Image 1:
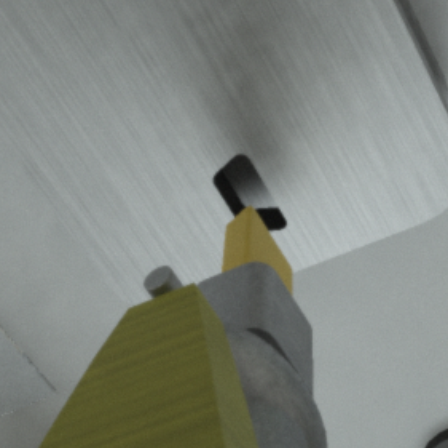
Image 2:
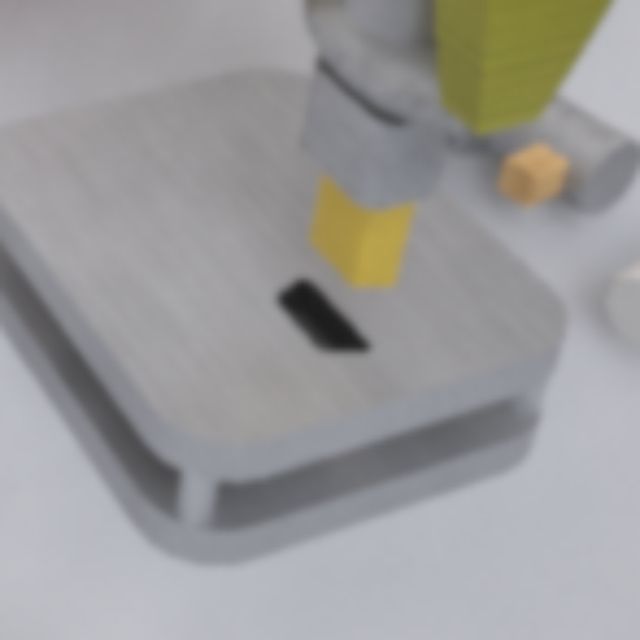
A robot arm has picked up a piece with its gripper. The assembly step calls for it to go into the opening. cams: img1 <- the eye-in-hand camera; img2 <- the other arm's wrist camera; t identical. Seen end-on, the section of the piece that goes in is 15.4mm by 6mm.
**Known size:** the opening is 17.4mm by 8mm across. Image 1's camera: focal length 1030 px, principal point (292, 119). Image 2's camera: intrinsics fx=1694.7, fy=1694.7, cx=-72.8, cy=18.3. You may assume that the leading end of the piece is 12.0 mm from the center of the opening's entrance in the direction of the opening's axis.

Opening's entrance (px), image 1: (247, 197)
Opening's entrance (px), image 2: (318, 318)
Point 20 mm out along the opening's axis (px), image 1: (241, 270)
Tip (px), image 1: (256, 243)
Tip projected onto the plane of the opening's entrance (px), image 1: (259, 201)
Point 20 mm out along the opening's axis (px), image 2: (340, 211)
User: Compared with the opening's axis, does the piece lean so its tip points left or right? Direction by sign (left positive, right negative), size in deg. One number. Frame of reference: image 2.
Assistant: 1
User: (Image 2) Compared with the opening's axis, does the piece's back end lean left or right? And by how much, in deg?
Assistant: 1 deg right
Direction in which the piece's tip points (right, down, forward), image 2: [-0.04, 0.84, 0.54]
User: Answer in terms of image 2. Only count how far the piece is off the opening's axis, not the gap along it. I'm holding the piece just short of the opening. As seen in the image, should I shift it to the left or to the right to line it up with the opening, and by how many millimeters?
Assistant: To the left, 2.2 mm
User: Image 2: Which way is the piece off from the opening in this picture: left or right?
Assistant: right
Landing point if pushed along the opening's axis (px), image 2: (333, 322)
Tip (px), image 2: (346, 259)
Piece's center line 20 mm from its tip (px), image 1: (252, 327)
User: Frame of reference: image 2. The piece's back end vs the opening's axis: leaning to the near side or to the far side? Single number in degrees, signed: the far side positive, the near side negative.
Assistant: -1
